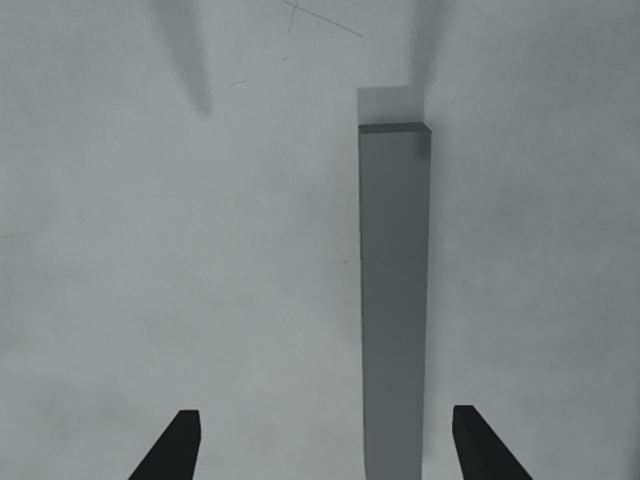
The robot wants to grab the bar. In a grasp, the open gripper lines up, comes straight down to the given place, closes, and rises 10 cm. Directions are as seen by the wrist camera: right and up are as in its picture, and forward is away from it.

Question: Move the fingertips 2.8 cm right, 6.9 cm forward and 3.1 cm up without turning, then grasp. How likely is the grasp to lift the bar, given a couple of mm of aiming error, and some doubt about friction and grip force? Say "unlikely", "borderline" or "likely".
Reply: unlikely

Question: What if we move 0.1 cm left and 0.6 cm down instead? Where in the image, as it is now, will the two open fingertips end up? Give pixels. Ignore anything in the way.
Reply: (197, 441) and (449, 437)

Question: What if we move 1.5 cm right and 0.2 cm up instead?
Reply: (254, 415) and (507, 410)
